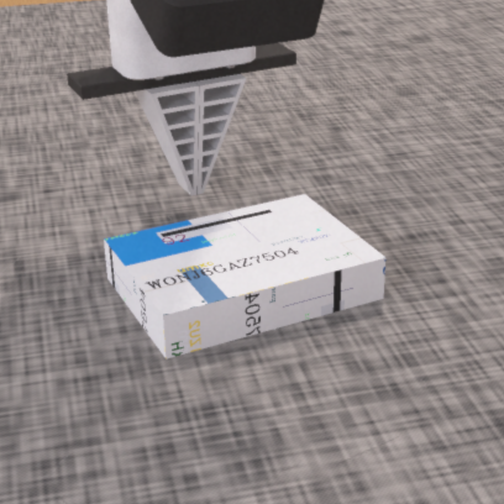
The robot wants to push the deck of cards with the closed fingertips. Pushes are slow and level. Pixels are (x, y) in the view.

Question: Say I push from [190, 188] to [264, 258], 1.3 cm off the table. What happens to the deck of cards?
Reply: It slides, and turns clockwise by about 15° (seen from above).
